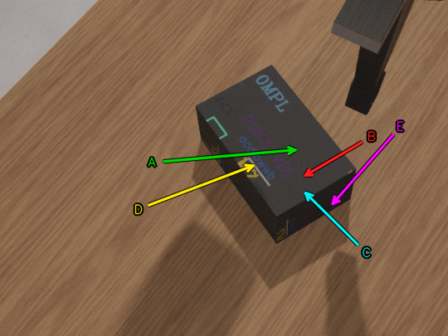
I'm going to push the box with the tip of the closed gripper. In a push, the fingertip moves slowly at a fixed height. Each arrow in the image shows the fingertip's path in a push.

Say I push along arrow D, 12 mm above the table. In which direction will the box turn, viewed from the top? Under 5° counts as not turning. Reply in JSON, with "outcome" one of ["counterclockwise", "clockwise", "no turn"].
{"outcome": "no turn"}
